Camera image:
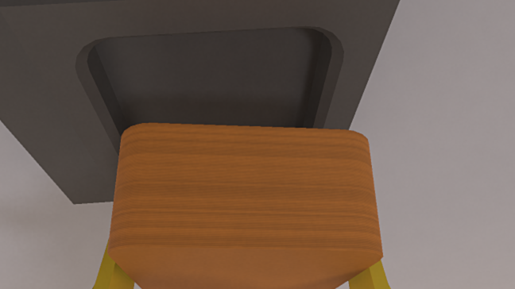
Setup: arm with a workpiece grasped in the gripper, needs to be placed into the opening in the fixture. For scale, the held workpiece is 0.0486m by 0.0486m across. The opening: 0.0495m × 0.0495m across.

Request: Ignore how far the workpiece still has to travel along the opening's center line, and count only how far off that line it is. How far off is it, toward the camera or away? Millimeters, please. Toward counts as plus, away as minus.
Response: -5 mm
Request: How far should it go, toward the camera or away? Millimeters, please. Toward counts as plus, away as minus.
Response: +5 mm
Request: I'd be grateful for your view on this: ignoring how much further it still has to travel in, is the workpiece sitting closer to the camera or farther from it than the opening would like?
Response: farther
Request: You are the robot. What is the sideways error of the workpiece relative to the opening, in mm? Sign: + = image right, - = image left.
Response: +5 mm
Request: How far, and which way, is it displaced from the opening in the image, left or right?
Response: 5 mm right
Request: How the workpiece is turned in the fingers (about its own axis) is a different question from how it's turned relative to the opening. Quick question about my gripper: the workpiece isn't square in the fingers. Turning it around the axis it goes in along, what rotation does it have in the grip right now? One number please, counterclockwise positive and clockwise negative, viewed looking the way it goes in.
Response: -3°
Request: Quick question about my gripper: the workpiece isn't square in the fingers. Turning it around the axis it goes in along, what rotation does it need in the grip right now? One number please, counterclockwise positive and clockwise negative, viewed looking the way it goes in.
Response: 3°
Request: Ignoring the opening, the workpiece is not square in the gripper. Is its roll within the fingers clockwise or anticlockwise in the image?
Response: Clockwise
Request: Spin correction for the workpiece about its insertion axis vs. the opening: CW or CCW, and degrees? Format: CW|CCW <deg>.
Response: CCW 3
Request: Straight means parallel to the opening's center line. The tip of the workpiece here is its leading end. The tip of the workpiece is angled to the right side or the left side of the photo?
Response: It is angled to the right side.
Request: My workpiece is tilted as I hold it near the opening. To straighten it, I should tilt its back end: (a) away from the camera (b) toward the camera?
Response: b
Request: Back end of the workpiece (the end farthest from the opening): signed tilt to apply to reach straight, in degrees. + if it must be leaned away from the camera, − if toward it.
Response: -4°
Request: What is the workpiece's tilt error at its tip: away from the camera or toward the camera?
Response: The tip is off by 4° toward the camera.
